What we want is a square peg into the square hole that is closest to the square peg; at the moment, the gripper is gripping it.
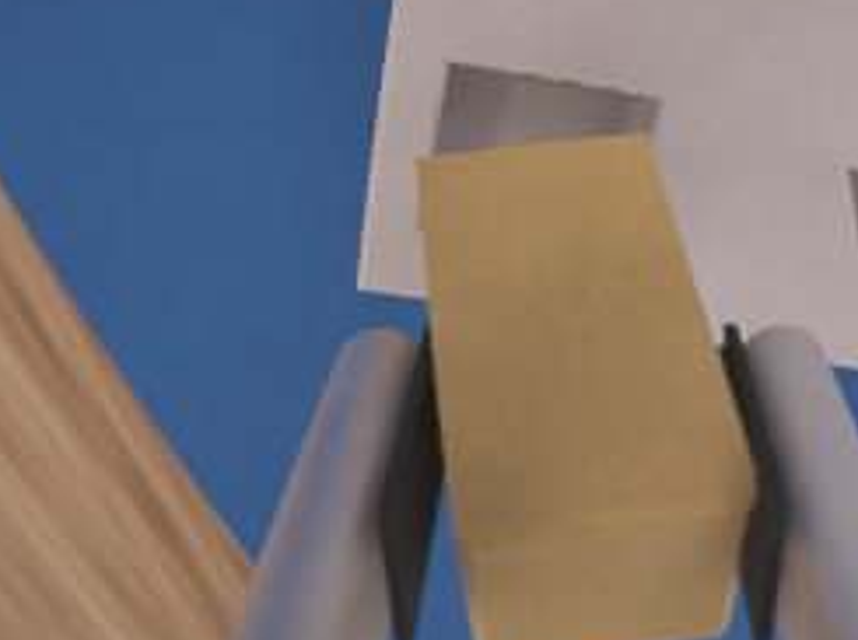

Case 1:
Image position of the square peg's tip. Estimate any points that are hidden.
(533, 222)

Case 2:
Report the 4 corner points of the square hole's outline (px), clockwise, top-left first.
(449, 65), (663, 104), (611, 258), (420, 228)

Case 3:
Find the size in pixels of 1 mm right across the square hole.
10.1

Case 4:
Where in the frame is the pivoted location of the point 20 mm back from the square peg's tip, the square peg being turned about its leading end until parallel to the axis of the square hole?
(527, 380)

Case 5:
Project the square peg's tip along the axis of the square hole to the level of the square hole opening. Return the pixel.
(535, 167)

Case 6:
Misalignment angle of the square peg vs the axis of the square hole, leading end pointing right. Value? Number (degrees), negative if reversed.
-9

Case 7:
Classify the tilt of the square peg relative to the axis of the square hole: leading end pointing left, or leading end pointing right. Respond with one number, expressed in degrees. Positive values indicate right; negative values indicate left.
-9

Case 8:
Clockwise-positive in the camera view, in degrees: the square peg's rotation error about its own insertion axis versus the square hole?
-13°

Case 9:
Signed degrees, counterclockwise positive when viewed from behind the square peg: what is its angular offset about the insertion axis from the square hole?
+13

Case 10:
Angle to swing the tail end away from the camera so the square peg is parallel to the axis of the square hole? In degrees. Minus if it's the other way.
-1
